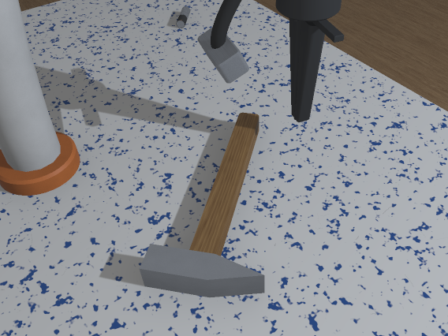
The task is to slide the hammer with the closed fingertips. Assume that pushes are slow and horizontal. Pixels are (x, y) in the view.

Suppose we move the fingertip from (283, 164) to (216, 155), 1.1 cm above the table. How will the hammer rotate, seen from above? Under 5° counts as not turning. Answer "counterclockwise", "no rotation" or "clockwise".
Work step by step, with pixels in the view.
In the view, it goes mostly left.
The center of mass is at (198, 260).
The push's line passes above the center of mass.
Pushing left, above the center of mass, turns it counterclockwise.
Answer: counterclockwise
